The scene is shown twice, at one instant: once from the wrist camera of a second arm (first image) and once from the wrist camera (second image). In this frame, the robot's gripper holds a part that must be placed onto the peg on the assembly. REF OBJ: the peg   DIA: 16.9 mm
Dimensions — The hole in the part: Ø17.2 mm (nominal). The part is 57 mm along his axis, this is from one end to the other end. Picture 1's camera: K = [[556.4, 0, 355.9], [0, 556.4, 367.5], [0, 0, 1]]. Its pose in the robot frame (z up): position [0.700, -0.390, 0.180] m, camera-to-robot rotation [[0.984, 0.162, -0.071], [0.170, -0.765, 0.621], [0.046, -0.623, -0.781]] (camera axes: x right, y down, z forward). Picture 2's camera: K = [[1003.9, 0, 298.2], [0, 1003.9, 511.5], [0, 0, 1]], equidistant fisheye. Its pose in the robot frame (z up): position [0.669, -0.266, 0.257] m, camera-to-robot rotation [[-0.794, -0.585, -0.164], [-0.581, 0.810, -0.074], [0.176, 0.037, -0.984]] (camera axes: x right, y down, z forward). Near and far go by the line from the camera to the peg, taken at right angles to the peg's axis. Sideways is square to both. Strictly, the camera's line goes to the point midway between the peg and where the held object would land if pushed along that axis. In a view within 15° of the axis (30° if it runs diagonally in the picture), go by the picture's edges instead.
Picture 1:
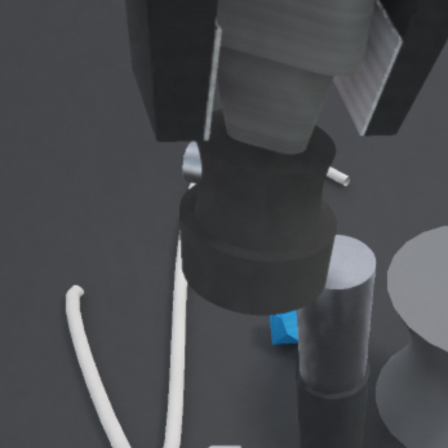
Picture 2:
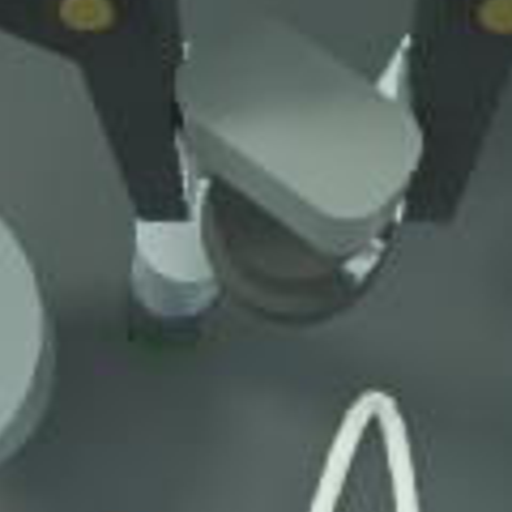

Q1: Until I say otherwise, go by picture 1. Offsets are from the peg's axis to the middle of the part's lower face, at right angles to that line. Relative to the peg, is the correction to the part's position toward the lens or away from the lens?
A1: Away from the lens
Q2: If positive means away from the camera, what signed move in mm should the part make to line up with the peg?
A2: +4.3 mm
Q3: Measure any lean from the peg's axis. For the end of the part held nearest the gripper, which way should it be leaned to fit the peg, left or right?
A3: left
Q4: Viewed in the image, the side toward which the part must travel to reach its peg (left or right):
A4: Right
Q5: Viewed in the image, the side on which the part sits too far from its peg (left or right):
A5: Left
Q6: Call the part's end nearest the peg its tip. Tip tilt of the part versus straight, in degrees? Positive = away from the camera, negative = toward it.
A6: -4°
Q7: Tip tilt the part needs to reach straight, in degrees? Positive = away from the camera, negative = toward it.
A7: +4°
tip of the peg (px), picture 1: (335, 260)
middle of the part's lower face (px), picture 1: (256, 268)
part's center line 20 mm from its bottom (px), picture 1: (264, 173)
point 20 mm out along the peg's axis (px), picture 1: (336, 173)
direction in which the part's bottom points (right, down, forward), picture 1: [-0.20, 0.67, 0.71]
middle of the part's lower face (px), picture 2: (296, 238)
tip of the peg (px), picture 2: (190, 229)
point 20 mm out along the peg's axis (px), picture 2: (200, 194)
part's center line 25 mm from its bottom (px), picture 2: (296, 195)
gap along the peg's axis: 2.5 mm
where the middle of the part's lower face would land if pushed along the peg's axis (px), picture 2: (293, 241)
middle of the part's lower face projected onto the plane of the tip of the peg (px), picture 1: (257, 277)
